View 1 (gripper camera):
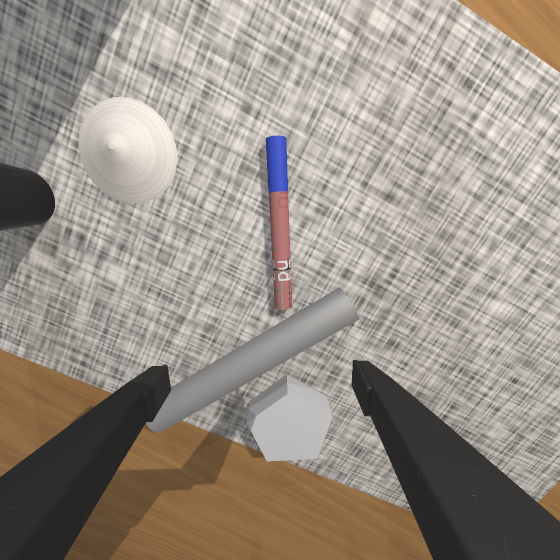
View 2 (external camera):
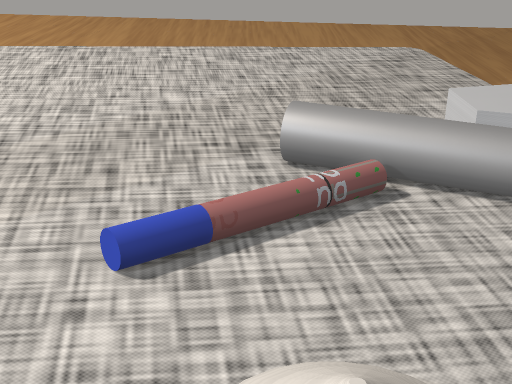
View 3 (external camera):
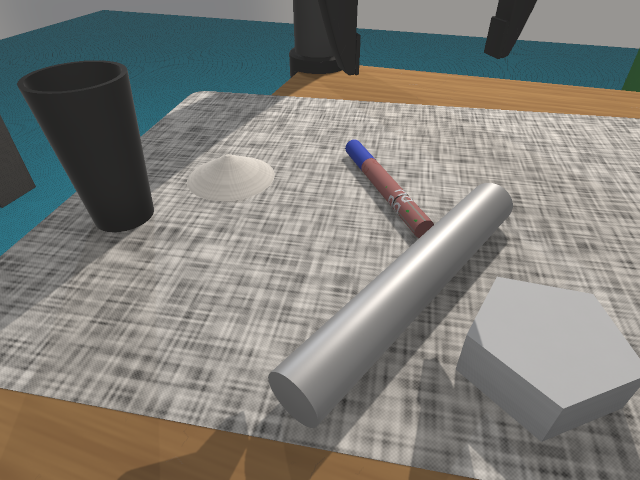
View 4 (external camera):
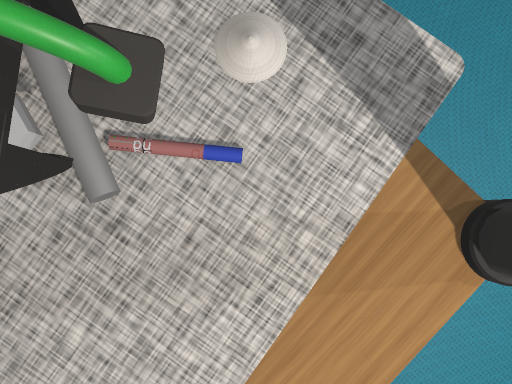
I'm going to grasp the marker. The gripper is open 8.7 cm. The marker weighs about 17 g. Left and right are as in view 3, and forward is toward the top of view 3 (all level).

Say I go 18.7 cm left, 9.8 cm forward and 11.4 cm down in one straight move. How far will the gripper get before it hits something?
About 16.1 cm
